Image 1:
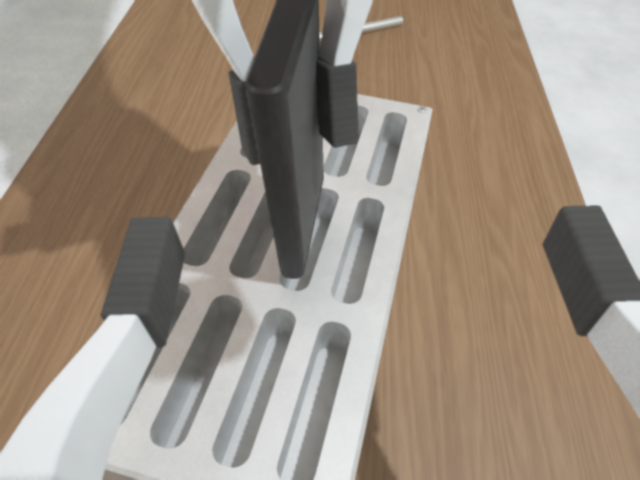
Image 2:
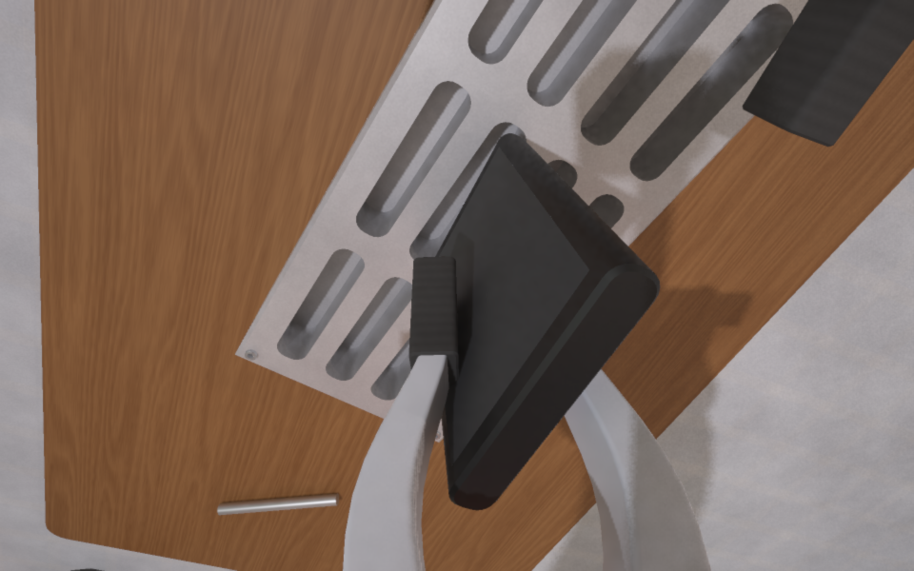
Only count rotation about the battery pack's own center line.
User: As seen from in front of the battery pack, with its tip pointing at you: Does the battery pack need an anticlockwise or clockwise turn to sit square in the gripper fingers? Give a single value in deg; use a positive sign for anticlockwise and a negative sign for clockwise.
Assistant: -29
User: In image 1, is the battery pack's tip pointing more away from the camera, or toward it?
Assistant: Away
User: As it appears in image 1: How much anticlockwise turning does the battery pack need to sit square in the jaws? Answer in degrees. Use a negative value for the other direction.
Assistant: 29
